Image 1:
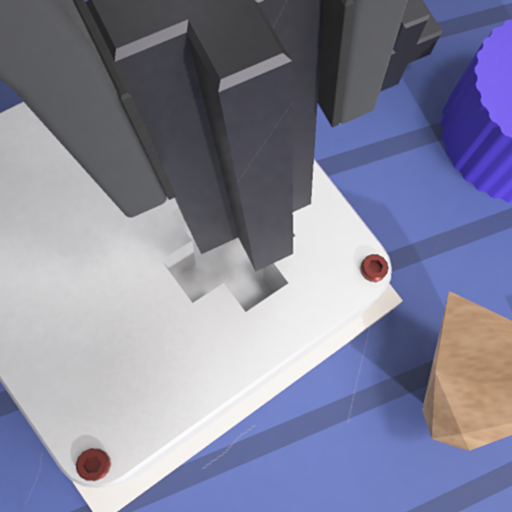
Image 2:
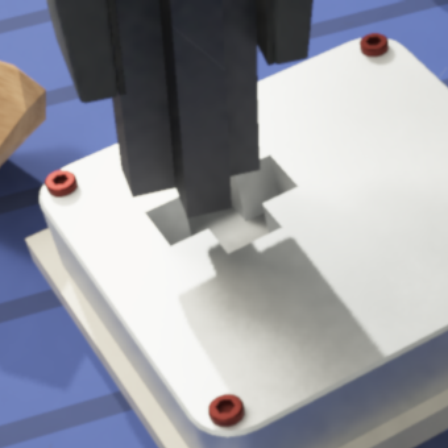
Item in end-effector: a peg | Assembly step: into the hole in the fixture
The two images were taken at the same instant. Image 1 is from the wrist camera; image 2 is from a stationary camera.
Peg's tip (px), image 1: (248, 213)
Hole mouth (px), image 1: (230, 247)
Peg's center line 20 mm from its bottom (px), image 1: (236, 152)
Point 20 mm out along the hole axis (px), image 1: (231, 201)
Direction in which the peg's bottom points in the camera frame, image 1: [0.00, 0.21, 0.98]
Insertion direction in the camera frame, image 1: [-0.13, 0.20, 0.97]
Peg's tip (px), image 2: (191, 171)
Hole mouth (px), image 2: (221, 199)
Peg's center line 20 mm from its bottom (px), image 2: (184, 85)
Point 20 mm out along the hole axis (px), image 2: (202, 116)
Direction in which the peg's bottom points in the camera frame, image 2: [-0.07, 0.64, 0.76]
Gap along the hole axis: 9.7 mm
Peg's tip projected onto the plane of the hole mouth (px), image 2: (200, 210)
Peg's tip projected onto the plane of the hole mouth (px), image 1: (246, 234)
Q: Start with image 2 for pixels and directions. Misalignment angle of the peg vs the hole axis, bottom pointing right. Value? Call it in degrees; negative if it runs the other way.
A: -7
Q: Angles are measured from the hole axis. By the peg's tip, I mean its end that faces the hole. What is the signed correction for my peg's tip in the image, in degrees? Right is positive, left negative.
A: 7°
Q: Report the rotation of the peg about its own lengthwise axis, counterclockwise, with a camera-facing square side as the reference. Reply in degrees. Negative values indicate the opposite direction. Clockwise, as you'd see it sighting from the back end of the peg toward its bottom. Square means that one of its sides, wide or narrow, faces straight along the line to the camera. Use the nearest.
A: 13
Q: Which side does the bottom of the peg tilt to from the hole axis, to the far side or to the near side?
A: Far side
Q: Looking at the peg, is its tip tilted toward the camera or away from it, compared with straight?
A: away
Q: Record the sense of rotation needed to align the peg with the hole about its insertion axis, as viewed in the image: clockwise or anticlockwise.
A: anticlockwise
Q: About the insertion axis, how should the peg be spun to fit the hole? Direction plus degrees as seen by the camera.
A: CCW 11°
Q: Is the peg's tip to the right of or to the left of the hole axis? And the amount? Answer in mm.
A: 4.2 mm left
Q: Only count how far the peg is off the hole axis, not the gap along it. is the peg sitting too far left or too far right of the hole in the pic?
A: too far left
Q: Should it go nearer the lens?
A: No
